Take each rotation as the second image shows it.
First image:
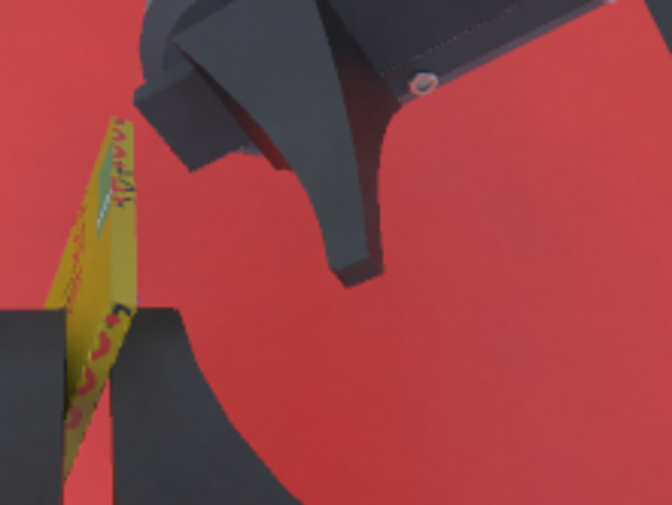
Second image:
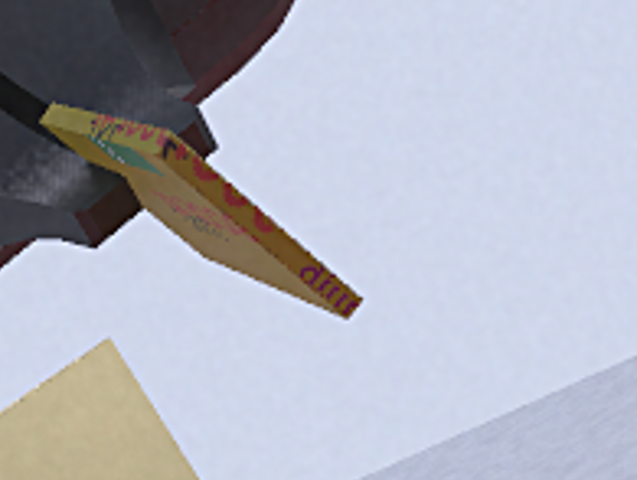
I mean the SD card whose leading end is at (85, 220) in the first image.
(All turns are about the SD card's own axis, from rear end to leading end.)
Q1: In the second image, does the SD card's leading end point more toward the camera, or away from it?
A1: toward

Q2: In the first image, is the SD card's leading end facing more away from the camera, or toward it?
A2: away

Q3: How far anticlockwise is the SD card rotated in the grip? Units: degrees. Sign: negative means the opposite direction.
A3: +18

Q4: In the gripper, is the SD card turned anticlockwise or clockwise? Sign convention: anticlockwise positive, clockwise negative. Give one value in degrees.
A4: +18
